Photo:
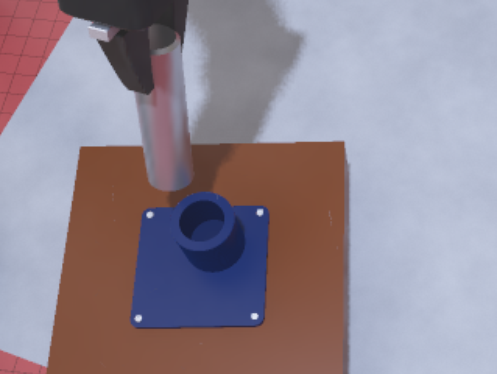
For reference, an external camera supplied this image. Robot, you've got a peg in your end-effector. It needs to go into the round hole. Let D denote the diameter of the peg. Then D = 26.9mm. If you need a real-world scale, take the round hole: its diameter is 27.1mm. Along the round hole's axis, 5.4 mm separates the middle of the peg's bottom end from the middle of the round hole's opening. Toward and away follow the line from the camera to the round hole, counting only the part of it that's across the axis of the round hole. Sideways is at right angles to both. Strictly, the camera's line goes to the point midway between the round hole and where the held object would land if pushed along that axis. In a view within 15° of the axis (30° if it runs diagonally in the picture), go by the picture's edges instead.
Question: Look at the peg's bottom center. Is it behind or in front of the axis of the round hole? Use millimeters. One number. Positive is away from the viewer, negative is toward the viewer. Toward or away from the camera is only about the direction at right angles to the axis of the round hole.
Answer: 32.3
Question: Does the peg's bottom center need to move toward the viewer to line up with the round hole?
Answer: Yes
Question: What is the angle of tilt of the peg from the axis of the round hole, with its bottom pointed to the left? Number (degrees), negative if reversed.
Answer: 16
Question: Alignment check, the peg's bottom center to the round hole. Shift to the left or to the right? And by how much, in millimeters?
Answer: 3.3 mm right
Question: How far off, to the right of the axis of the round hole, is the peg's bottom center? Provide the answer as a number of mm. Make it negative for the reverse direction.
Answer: -3.3
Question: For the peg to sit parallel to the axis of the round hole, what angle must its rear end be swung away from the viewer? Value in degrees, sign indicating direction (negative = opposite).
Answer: -13
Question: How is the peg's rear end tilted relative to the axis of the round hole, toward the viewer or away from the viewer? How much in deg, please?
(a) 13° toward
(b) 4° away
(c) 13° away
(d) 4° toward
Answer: c
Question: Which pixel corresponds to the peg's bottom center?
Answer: (171, 177)
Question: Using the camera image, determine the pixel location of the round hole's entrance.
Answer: (201, 220)
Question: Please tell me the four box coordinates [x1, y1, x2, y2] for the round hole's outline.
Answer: [179, 200, 224, 241]
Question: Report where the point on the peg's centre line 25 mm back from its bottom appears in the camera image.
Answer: (167, 146)
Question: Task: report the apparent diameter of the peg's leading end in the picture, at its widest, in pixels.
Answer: 39
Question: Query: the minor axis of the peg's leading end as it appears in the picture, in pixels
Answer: 26
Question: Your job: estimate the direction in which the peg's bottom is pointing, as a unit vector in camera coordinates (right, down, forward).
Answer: [-0.11, 0.66, 0.74]
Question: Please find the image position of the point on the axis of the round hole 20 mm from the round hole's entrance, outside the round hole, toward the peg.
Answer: (193, 206)
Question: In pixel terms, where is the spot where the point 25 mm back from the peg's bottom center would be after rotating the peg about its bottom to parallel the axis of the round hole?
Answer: (159, 157)
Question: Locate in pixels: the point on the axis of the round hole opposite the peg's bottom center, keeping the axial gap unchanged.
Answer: (199, 216)
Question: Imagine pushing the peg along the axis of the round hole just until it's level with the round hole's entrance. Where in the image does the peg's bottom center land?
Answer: (173, 182)
